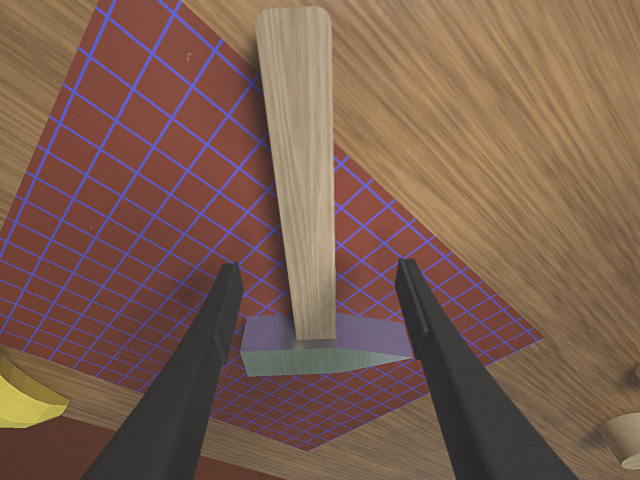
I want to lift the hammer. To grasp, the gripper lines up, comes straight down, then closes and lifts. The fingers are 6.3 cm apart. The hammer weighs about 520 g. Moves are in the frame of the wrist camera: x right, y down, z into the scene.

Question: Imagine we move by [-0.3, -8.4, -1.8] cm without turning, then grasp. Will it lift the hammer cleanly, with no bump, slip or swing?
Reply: No.

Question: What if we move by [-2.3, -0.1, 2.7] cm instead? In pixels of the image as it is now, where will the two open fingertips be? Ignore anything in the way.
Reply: [207, 266] and [336, 263]

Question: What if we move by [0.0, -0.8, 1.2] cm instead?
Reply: [248, 255] and [389, 251]
